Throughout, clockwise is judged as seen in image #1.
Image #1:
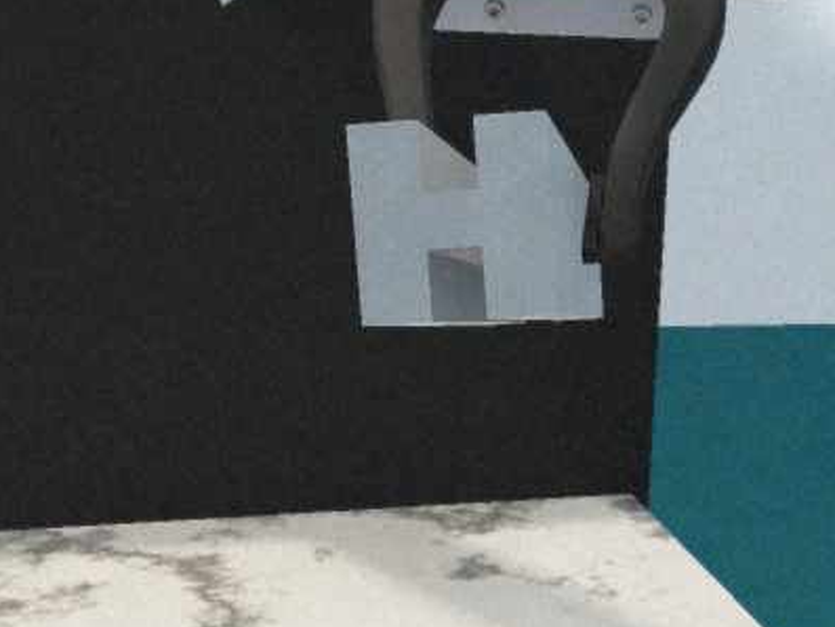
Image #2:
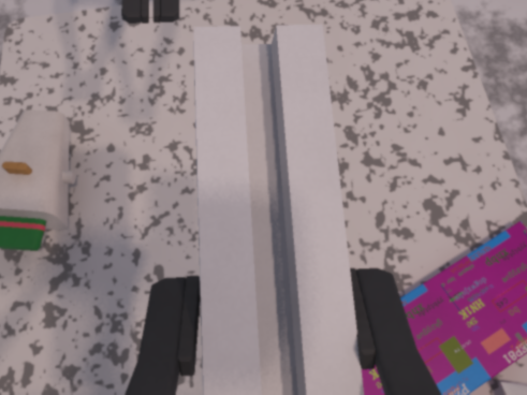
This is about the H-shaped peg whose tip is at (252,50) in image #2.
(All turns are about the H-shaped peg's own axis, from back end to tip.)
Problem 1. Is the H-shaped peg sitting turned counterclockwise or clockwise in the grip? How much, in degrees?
Counterclockwise, 7°
